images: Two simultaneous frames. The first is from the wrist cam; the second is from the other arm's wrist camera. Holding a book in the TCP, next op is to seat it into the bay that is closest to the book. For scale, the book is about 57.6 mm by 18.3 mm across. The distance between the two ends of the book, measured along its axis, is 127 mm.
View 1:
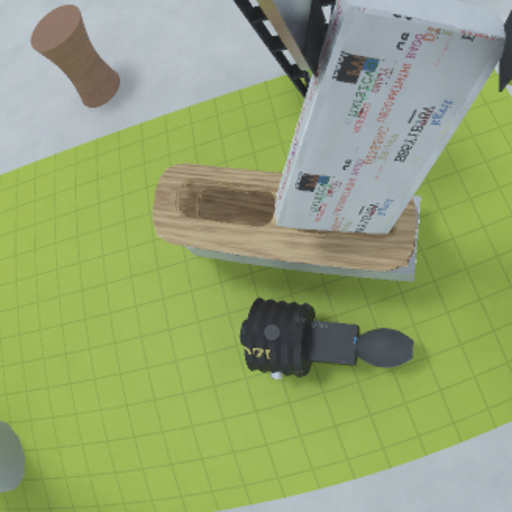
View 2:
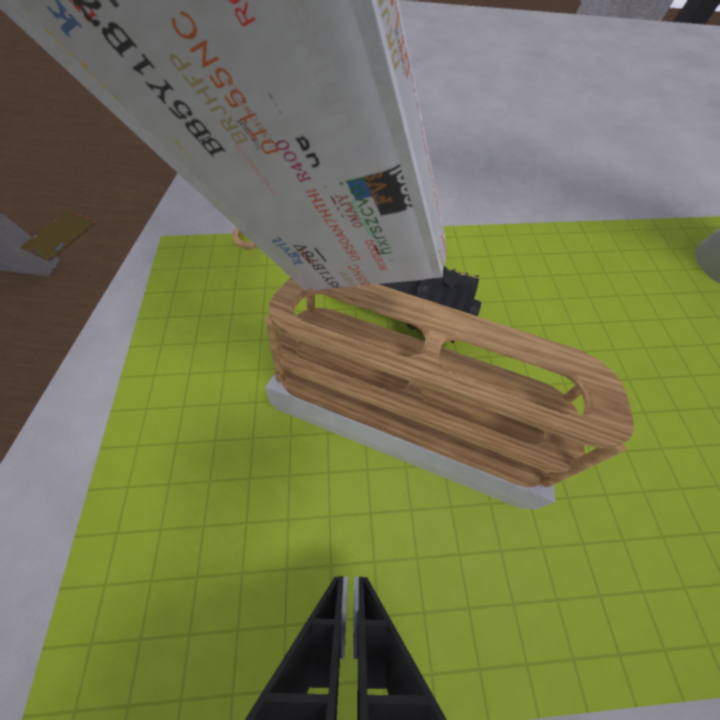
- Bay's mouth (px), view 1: (339, 215)
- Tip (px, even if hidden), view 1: (331, 216)
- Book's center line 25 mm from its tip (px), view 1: (344, 188)
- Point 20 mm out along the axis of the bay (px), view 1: (333, 211)
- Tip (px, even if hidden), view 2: (370, 265)
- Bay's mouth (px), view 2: (360, 319)
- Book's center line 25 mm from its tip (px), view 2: (342, 219)
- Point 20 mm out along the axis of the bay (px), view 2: (365, 282)
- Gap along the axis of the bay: 26 mm
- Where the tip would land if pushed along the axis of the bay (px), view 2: (362, 314)
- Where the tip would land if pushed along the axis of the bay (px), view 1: (339, 221)
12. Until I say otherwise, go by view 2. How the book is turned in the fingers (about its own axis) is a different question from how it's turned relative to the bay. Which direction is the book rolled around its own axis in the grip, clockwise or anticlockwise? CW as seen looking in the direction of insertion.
Anticlockwise
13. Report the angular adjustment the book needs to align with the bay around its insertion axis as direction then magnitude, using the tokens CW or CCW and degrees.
CW 9
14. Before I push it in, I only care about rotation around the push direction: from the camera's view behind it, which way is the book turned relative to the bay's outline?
Counterclockwise
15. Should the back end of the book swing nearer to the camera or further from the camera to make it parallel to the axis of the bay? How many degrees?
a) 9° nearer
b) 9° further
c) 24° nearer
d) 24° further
d
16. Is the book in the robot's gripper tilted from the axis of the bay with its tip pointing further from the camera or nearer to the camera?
Further
